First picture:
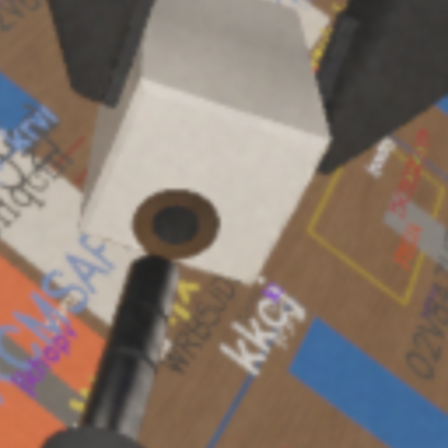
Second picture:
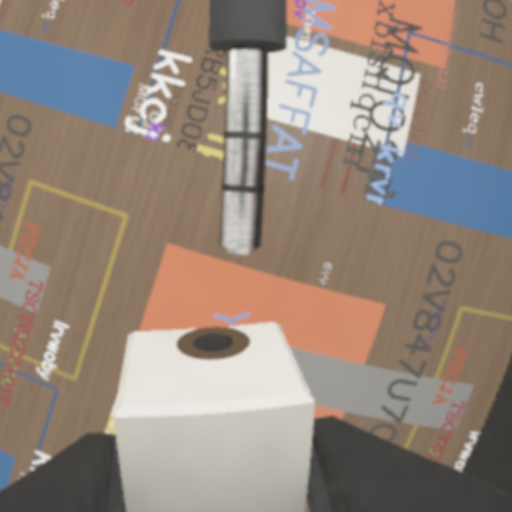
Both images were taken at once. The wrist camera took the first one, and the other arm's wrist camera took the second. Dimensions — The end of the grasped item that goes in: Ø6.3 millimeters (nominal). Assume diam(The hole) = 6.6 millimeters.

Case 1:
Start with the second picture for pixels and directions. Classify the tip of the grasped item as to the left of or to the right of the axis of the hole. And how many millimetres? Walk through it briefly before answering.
Tip at x=239, y=250, hole at x=213, y=342
Gap along the axis ≈ 17.5 mm
Pushed straight in, it lands at x=241, y=354
Its miss has a component of 28.2 px to the right
Scale that way ≈ 6.27 px/mm
Offset = 28.2 / 6.27 = 4.5 mm
Answer: Right, 4.5 mm
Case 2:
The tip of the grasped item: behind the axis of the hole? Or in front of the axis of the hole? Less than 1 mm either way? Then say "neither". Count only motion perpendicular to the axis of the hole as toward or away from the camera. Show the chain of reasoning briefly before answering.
The second picture: tip at x=239, y=250, hole at x=213, y=342
The first picture: tip at x=155, y=269, hole at x=175, y=225
Let g be the gap along the axis, d the offset away from the second picture's camera, and s the offset to the right in the second picture
s ≈ 4.5 mm
In the second picture it looks 13.3 mm out along the axis: 0.88 g + 0.47 d - 0.01 s = 13.3
In the first picture it looks 5.4 mm out along the axis: 0.58 g + 0.74 d - 0.34 s = 5.4
Solving: g = 17.5 mm, d = -4.3 mm
Answer: In front
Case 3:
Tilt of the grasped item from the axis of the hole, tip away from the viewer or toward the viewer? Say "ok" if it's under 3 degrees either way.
Toward
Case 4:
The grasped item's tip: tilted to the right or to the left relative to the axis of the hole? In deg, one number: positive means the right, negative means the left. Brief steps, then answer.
Tip at x=239, y=250
30 mm back along its center line: x=247, y=47
If it were straight, that would be at x=229, y=44
The difference has a component of 19.1 px to the right
At about 6.87 px/mm, that's 19.1 / 6.87 = 2.8 mm
Its rear end leans asin(2.8 / 30) = 5° that way, so its tip points to the left
Answer: -5
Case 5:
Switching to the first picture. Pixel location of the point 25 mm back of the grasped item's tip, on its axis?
x=109, y=427
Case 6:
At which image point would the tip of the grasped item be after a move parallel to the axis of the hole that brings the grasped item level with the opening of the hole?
x=160, y=189
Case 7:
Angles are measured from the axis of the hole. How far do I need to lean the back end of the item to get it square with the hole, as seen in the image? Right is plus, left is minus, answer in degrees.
7°
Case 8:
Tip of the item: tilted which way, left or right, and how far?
7° to the right
